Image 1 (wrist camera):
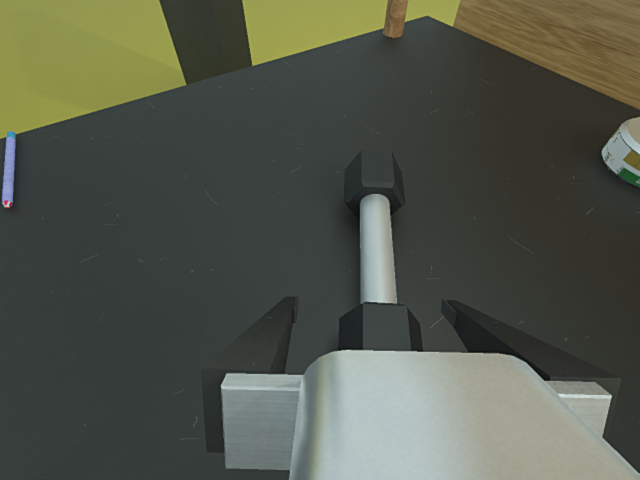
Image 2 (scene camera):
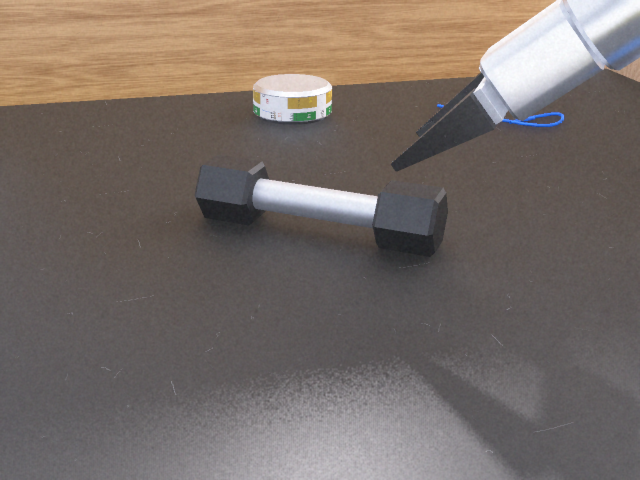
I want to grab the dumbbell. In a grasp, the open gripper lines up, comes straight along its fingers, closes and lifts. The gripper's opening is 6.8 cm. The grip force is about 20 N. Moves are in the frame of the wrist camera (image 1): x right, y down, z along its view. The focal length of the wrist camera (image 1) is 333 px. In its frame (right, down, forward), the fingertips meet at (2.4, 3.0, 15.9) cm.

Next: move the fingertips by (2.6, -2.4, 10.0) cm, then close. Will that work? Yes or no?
Yes

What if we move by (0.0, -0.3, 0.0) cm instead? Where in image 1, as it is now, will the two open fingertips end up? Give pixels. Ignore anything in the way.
(298, 295) and (441, 298)

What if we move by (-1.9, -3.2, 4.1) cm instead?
(271, 236) and (385, 238)

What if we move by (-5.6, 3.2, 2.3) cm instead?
(198, 352) and (322, 355)

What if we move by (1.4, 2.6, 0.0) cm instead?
(327, 355) and (469, 358)
